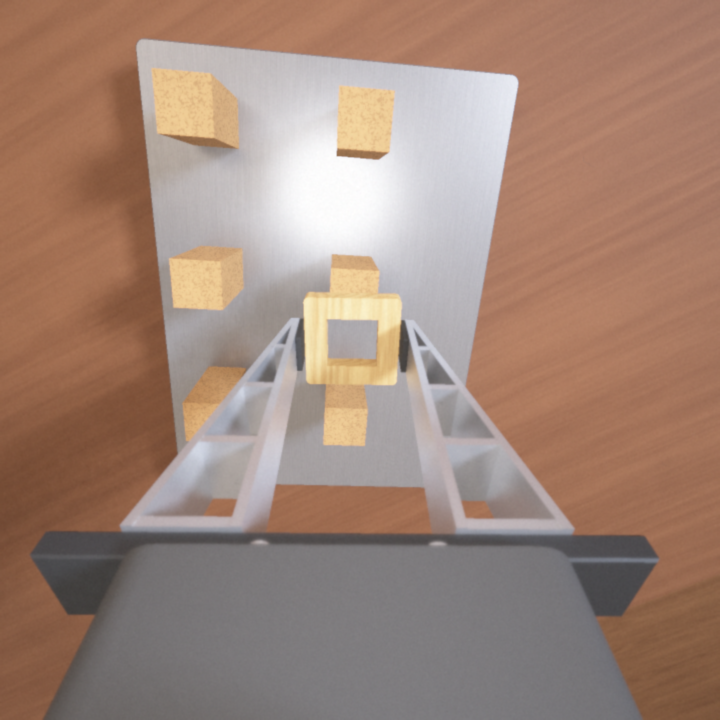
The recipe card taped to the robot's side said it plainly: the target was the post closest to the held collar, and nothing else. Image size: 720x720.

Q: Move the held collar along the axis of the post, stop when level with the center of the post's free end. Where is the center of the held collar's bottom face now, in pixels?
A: (351, 333)
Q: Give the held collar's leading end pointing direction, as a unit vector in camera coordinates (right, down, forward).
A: [-0.01, -0.44, 0.90]
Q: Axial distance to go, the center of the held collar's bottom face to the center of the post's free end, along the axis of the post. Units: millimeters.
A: Unclear when looking along the axis: probably 0 to 9 mm. A side view would settle it.
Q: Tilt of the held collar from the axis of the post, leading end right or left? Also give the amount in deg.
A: Right, 3°
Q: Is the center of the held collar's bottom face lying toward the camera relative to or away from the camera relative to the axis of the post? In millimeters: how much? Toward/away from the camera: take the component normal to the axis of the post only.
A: Away, 17.6 mm
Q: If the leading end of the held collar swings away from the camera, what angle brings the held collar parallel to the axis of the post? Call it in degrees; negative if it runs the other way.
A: +4
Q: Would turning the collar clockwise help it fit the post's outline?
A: Yes.
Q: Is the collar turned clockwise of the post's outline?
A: No.
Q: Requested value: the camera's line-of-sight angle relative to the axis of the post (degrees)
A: 13°
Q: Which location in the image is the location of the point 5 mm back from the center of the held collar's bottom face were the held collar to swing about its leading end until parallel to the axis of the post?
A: (352, 340)
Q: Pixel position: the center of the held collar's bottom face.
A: (352, 336)
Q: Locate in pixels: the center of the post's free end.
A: (353, 293)
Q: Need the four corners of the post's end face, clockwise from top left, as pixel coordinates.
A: (331, 268), (379, 271), (375, 317), (328, 315)
